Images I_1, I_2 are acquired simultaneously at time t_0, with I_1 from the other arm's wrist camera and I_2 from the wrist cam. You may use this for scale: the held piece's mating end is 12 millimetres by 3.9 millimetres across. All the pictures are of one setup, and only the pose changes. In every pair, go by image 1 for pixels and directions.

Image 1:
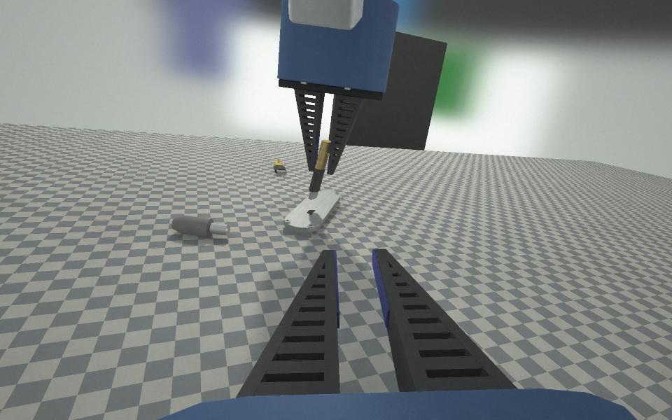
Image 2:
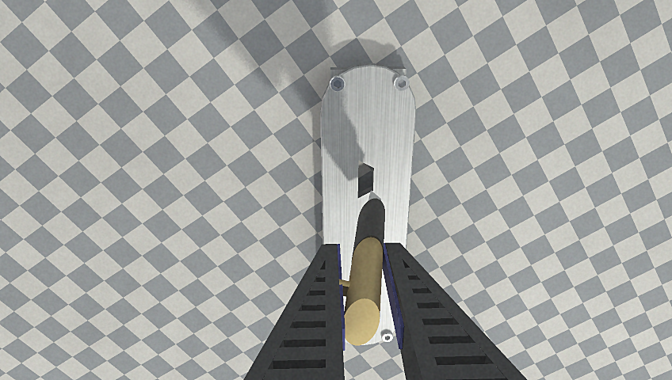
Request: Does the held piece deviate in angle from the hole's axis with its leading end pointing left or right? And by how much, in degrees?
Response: left, 8°

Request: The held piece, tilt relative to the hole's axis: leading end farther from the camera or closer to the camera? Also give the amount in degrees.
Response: farther, 1°

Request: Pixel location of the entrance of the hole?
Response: [310, 211]

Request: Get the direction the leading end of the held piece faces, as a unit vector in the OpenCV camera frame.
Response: [-0.27, 0.90, 0.34]

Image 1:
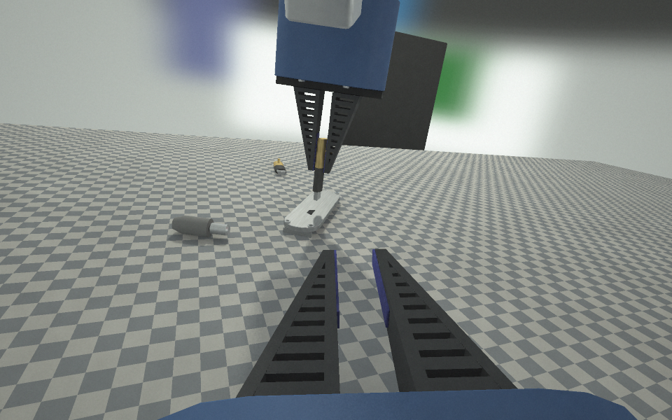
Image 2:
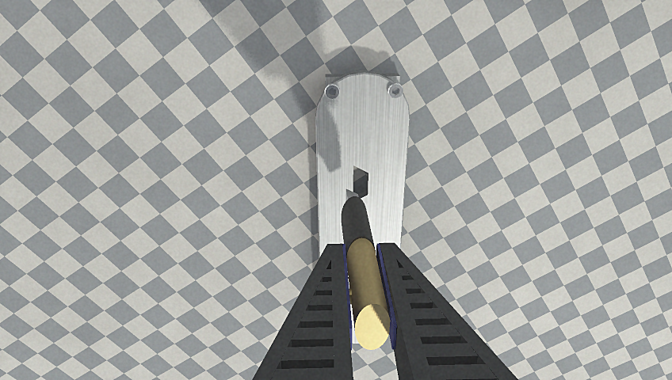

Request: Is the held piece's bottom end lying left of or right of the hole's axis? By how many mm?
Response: right, 4.0 mm

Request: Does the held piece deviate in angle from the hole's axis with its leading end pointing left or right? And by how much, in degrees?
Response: 0°

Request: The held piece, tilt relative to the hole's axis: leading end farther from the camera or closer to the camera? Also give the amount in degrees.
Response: closer, 2°

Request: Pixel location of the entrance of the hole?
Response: [310, 211]

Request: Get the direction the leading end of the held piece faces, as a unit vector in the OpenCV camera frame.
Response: [-0.12, 0.95, 0.30]

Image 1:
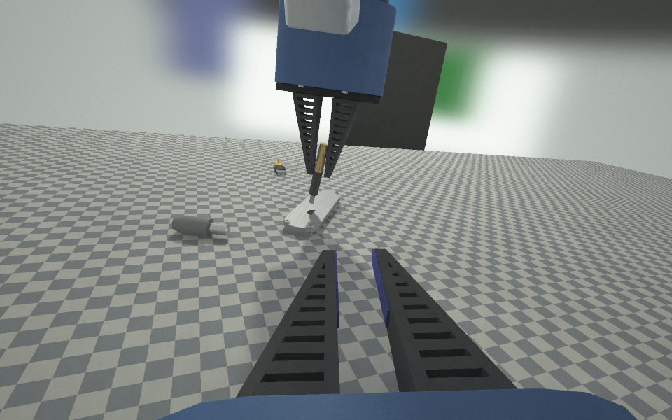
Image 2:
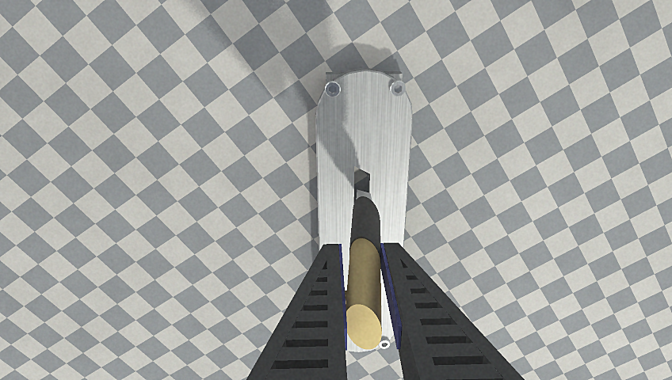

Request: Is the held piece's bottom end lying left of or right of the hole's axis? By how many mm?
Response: left, 0.3 mm

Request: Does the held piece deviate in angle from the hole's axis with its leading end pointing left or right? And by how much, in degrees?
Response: left, 7°

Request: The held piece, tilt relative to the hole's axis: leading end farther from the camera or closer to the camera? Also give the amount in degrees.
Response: closer, 2°

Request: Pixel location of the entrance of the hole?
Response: [310, 211]

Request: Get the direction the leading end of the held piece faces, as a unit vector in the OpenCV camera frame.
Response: [-0.24, 0.93, 0.29]
